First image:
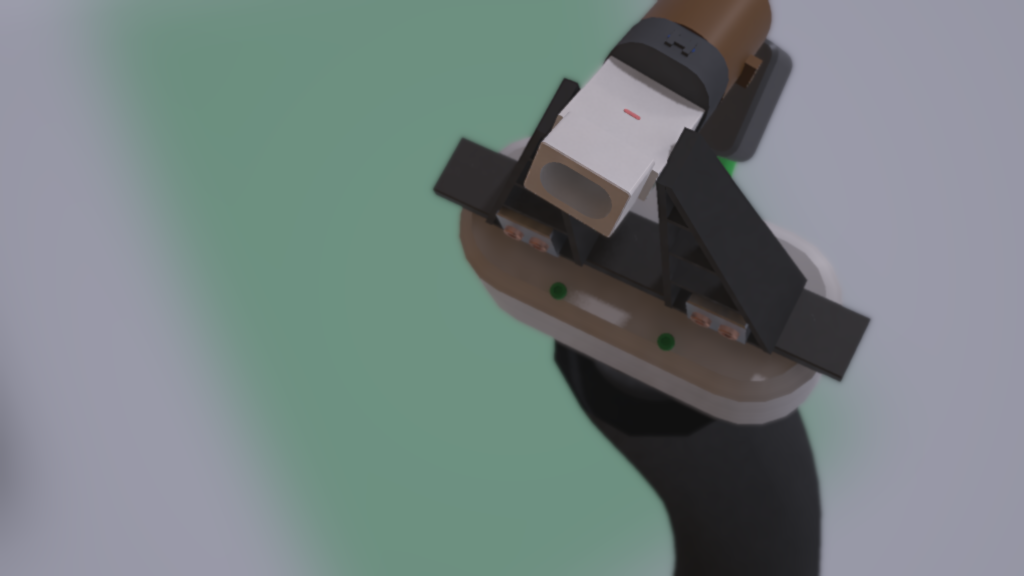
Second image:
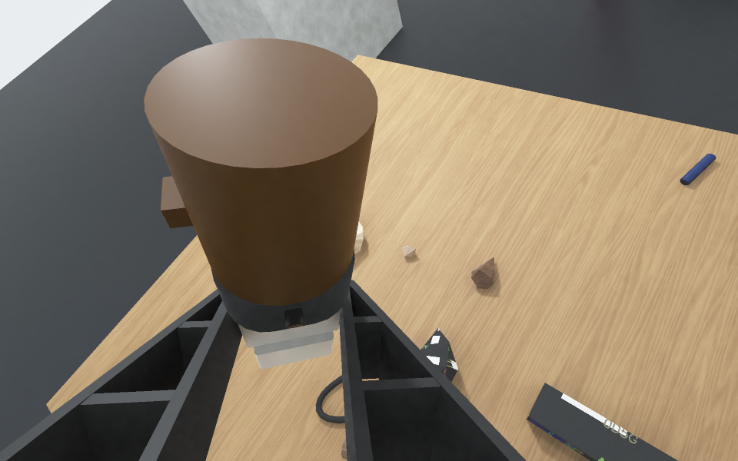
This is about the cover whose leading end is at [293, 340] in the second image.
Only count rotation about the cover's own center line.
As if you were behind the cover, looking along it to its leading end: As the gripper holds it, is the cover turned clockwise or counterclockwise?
counterclockwise
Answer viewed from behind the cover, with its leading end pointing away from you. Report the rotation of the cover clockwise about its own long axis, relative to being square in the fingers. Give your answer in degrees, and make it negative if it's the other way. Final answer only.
-10
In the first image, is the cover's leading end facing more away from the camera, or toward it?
toward
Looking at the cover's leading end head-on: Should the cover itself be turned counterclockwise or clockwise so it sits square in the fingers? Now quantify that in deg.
counterclockwise, 10 degrees
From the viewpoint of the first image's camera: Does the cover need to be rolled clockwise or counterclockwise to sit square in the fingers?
counterclockwise
